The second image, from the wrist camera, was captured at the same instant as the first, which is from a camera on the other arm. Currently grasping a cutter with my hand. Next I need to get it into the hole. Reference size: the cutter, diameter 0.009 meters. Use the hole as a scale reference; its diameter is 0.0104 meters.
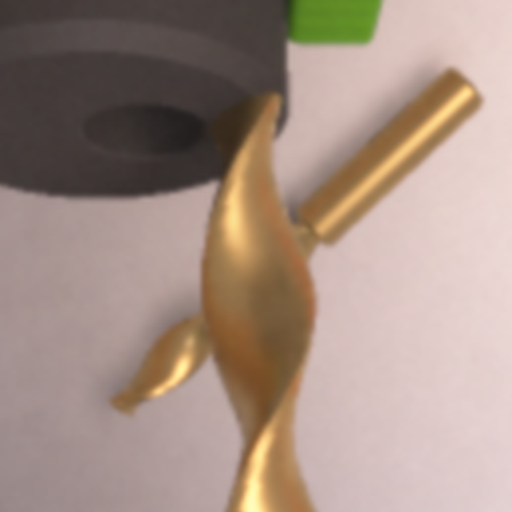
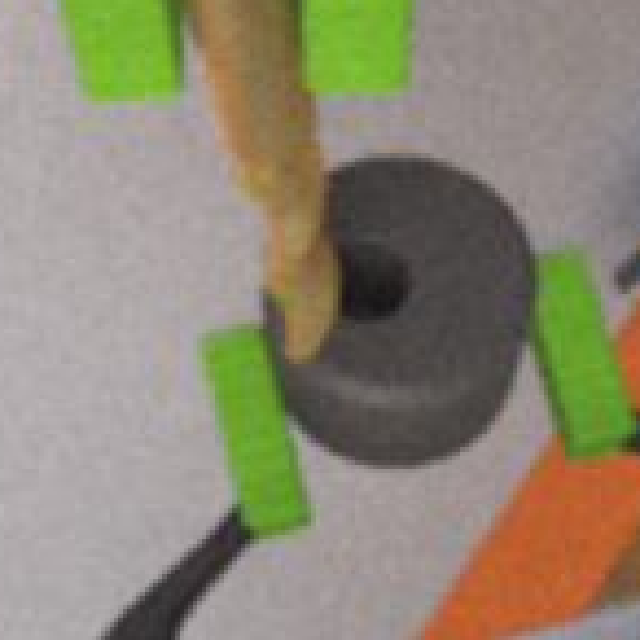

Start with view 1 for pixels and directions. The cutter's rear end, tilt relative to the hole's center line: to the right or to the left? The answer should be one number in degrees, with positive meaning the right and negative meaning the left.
3
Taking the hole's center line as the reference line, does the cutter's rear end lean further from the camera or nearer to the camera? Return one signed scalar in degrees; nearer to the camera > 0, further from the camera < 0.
-1
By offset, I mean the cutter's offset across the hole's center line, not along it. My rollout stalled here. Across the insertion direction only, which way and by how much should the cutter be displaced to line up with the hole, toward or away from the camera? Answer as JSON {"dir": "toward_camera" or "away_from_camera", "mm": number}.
{"dir": "away_from_camera", "mm": 3.9}
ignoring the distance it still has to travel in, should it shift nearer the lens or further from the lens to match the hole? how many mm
further from the lens, 3.9 mm
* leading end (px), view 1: (244, 115)
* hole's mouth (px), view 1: (144, 133)
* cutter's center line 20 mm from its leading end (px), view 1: (262, 353)
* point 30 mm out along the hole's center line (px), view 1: (142, 487)
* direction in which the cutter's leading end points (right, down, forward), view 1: [-0.04, -0.97, 0.25]
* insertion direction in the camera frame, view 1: [0.01, -0.97, 0.26]
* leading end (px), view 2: (305, 326)
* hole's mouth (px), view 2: (365, 278)
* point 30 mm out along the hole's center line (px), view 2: (369, 151)
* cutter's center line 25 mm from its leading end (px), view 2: (286, 228)
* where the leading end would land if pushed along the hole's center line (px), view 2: (305, 327)
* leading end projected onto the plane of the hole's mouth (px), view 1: (244, 112)
